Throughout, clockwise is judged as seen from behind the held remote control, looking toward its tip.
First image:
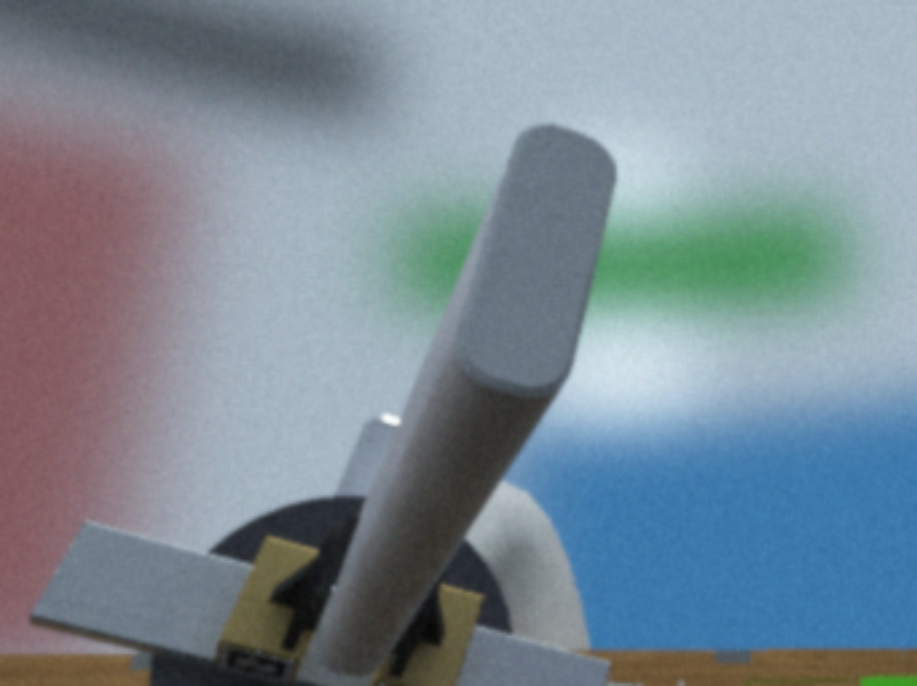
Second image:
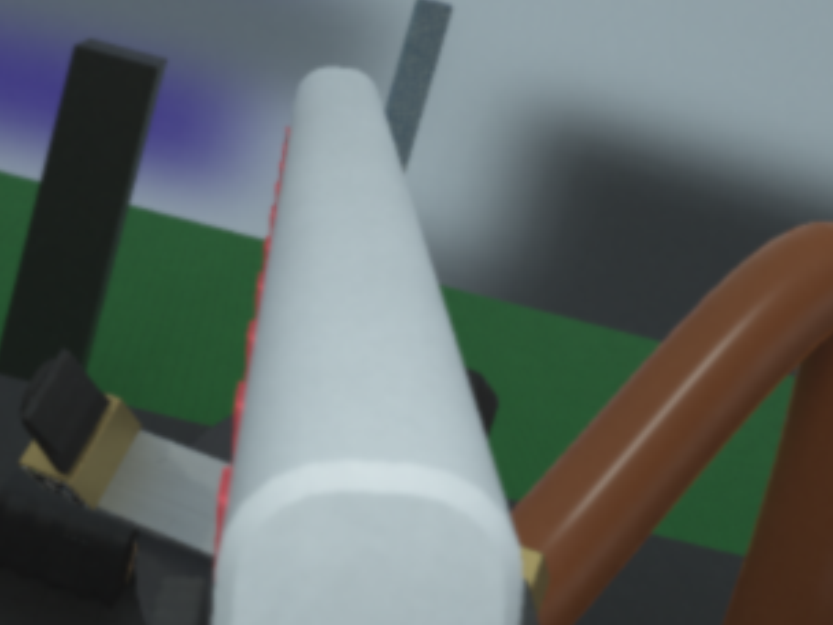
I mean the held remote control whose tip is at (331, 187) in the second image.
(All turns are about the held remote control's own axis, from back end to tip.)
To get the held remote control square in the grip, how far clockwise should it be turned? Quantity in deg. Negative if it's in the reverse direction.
-4
